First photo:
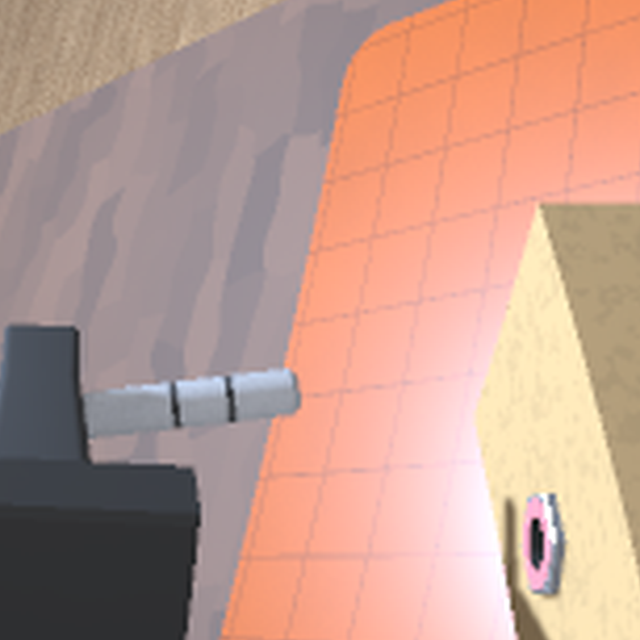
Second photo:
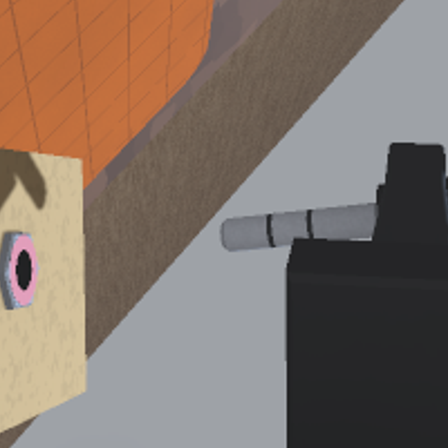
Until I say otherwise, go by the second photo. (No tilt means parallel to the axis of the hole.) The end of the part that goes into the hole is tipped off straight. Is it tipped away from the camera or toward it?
away
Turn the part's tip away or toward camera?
toward
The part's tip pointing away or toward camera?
away
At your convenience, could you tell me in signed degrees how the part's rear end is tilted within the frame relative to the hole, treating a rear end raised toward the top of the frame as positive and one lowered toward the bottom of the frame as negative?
+5°
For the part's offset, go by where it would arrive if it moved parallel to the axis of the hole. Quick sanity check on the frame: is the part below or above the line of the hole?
Above
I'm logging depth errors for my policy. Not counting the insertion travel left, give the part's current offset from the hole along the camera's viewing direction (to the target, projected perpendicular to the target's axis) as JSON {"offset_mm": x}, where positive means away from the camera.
{"offset_mm": 28.0}
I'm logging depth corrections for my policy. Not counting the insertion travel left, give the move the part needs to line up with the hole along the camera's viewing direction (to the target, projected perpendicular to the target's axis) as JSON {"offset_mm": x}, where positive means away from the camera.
{"offset_mm": -28.0}
